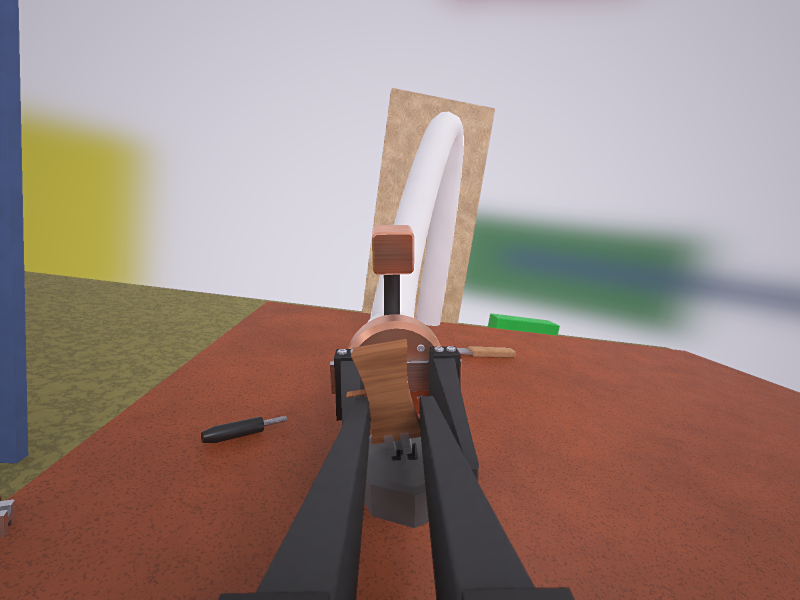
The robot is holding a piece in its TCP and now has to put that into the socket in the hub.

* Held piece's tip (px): (399, 447)
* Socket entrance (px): (404, 451)
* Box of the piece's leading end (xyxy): [388, 438, 411, 456]
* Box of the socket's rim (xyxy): [391, 443, 417, 460]
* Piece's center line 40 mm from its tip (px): (382, 359)
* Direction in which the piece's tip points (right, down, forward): [0.17, 0.95, 0.28]
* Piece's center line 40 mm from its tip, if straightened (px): (399, 356)
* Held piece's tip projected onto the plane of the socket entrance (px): (399, 451)
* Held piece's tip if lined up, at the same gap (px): (404, 447)
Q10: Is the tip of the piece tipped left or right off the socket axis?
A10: Right
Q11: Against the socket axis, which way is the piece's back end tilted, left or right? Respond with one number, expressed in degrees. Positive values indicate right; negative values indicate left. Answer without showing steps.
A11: -10
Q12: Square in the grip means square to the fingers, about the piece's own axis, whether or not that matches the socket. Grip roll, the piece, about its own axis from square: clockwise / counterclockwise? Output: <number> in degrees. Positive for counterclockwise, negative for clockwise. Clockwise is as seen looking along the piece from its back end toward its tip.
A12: 0
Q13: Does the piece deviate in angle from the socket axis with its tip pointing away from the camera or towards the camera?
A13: Away
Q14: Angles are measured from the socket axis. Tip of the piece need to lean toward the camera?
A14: Yes
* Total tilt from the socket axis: 10°
